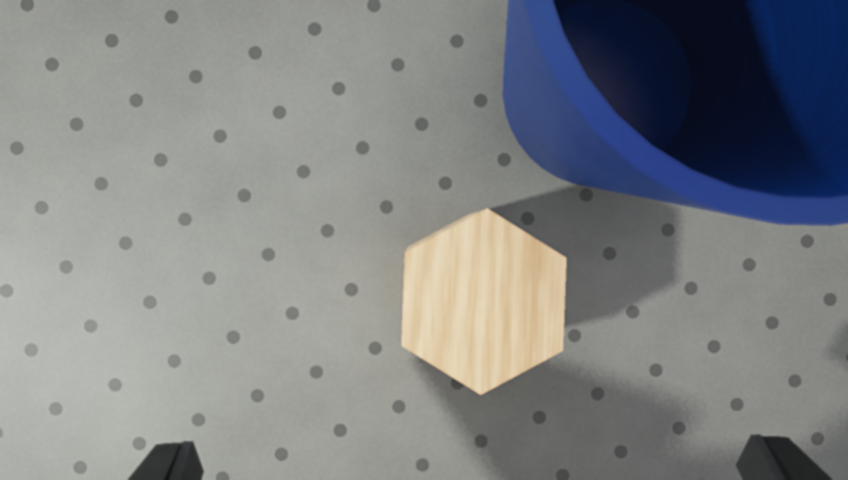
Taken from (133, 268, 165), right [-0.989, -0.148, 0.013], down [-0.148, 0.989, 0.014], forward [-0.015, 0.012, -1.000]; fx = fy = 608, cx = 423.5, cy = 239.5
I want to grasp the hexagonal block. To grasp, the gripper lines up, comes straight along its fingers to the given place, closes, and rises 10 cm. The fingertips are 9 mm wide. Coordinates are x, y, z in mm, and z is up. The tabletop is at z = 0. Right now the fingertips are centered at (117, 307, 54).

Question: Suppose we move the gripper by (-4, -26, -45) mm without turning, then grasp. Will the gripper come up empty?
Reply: No

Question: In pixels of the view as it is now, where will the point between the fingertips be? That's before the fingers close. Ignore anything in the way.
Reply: (485, 290)

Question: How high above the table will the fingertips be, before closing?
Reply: 10 mm

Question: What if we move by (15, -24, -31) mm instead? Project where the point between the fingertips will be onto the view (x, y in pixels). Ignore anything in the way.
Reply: (410, 294)

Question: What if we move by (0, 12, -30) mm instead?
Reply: (452, 455)

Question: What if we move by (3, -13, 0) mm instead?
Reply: (469, 378)
